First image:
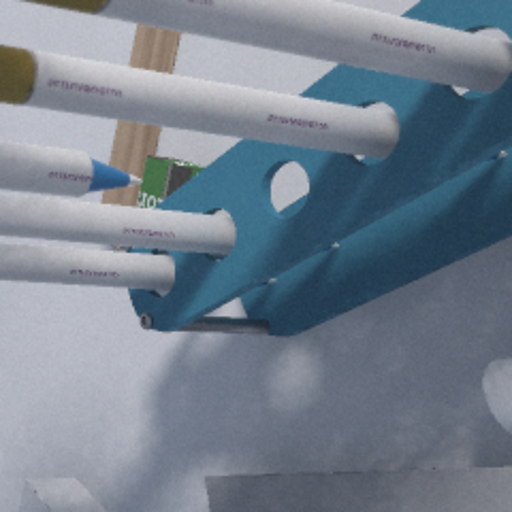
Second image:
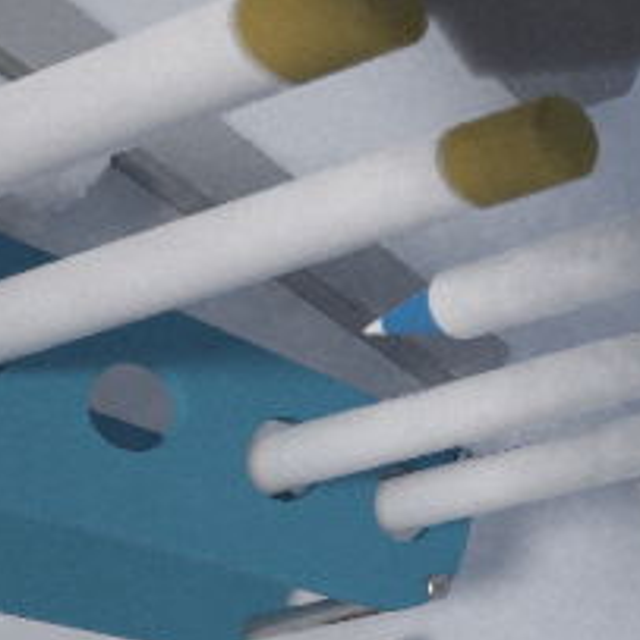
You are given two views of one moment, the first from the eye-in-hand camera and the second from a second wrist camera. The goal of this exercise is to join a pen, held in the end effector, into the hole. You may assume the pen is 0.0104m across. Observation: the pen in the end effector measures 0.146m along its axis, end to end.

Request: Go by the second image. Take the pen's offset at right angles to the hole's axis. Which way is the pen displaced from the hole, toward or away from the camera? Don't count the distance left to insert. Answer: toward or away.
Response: away
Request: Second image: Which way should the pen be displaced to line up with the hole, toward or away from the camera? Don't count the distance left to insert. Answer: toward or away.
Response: toward
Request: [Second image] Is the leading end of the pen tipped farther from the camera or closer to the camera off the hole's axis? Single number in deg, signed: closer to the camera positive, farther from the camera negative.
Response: 0
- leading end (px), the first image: (141, 181)
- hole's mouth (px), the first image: (284, 189)
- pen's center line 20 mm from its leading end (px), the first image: (65, 172)
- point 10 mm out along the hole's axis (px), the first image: (252, 185)
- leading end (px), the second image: (367, 331)
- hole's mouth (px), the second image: (139, 404)
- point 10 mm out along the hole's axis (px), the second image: (189, 390)
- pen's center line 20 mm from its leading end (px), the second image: (478, 298)
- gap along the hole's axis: 42.3 mm
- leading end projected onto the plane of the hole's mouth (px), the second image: (151, 394)
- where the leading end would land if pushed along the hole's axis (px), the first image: (284, 198)
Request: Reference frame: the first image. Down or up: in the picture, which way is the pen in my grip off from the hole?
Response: down
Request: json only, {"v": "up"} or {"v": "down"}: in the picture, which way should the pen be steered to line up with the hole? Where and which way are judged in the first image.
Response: {"v": "up"}
